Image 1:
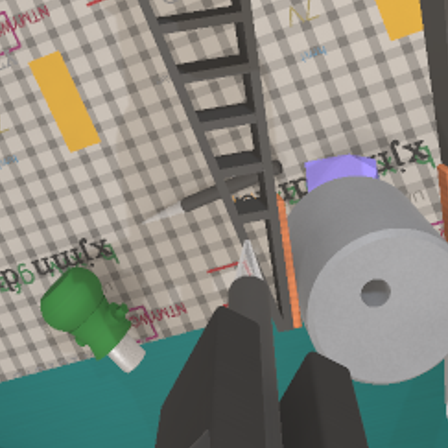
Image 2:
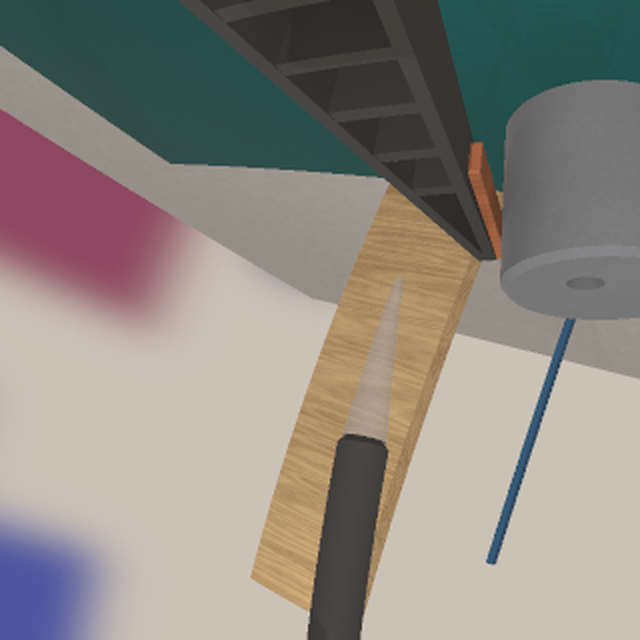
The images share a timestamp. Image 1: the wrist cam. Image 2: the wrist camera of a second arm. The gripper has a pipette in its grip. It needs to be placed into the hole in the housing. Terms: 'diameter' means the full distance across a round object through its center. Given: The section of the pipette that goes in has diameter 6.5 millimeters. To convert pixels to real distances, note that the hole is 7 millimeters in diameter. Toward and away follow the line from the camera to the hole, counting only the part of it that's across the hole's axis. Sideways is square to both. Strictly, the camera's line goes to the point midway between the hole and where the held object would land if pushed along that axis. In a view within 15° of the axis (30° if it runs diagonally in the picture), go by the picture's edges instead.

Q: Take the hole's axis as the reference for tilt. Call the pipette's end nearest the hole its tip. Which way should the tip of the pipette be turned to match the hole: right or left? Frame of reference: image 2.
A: Left
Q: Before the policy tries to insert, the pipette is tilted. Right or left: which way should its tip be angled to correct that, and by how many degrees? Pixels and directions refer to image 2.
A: Left, 9 degrees
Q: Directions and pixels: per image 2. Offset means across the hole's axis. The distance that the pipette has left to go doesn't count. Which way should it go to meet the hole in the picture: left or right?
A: Right
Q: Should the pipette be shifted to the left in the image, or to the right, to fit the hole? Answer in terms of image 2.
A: It should be shifted to the right.
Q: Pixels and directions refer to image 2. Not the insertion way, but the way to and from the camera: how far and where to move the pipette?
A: 16 mm farther from the camera
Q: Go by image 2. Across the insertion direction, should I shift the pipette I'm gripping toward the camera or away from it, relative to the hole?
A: I should shift it away from the camera.
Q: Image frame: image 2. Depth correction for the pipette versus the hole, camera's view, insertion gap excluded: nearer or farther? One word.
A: farther
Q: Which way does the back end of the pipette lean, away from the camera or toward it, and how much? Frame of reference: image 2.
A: Toward the camera, 4 degrees.
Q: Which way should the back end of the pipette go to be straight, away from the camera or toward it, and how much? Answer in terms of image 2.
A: Away from the camera, 4 degrees.
